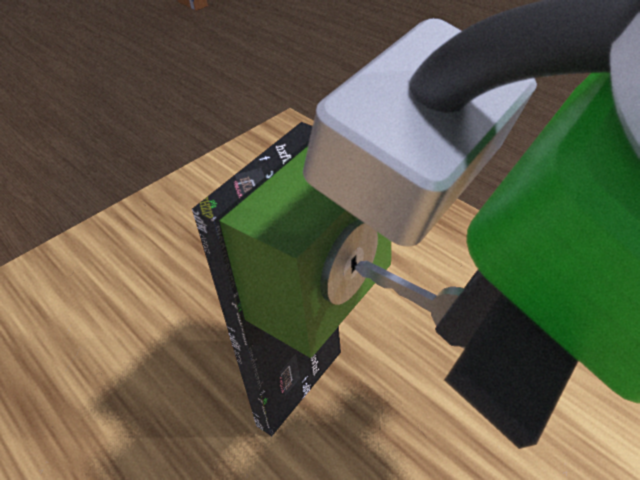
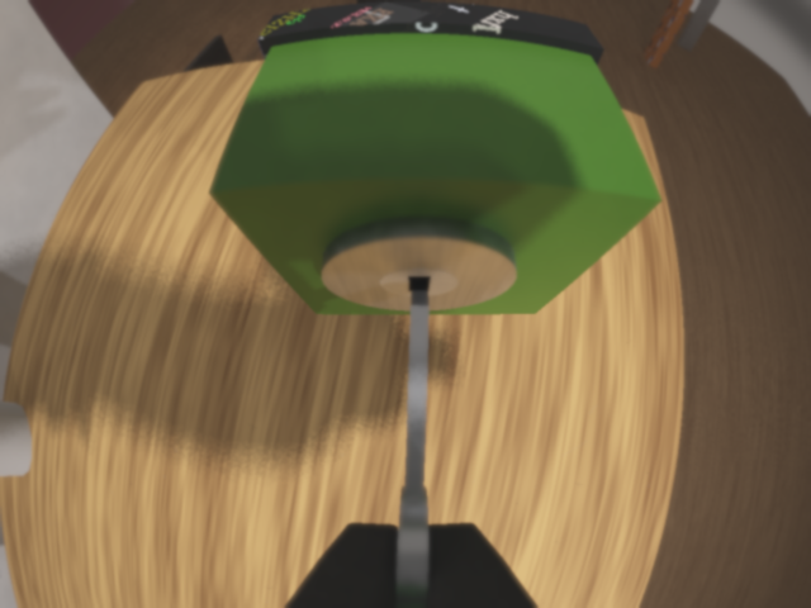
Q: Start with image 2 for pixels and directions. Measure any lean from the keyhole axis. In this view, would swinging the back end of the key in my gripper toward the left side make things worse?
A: Yes
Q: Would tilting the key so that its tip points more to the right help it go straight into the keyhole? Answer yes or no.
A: no
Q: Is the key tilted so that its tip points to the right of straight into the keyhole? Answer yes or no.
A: yes
